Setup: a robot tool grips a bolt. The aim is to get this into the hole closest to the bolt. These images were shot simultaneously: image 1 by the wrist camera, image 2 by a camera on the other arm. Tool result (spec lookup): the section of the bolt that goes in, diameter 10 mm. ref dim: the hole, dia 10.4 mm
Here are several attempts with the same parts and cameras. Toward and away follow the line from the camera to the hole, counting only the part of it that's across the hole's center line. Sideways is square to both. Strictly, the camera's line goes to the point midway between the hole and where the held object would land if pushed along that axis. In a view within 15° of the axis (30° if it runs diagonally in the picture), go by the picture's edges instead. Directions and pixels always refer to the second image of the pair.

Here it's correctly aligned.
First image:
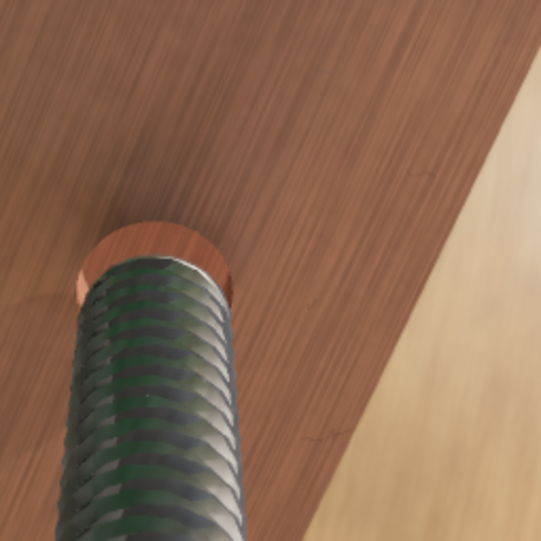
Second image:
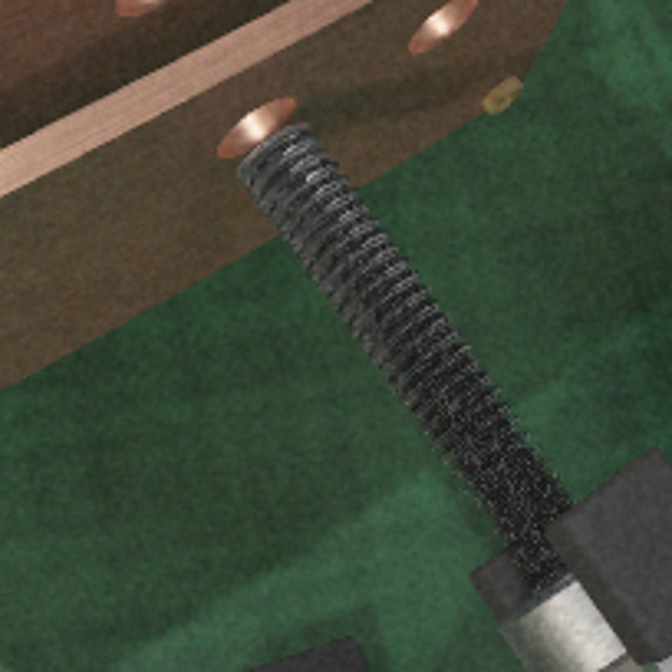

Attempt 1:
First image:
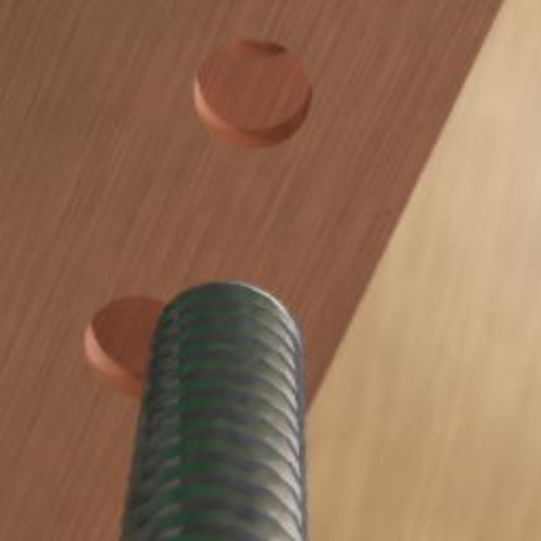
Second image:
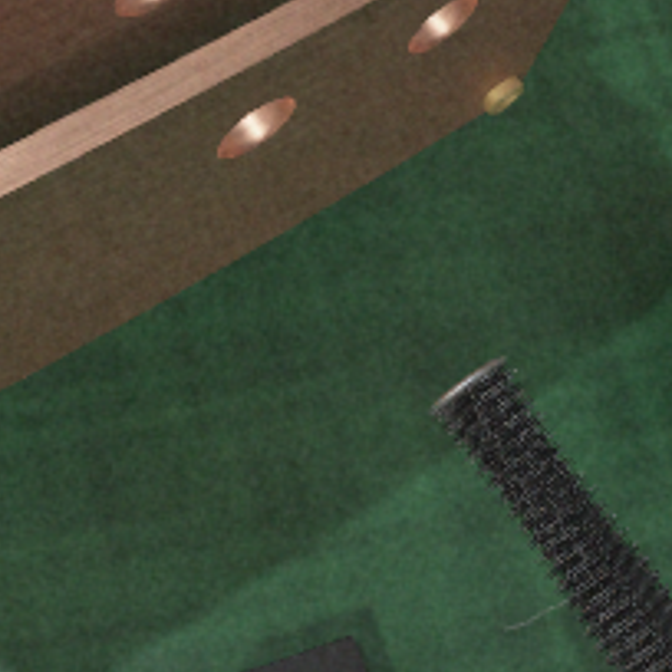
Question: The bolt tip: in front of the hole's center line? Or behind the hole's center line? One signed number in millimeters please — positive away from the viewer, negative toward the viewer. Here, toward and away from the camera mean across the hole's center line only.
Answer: +0.8

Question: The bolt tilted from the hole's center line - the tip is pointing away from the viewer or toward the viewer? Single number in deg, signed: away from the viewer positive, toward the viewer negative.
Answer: +0.2
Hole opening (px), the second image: [256, 128]
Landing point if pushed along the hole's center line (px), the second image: [272, 119]
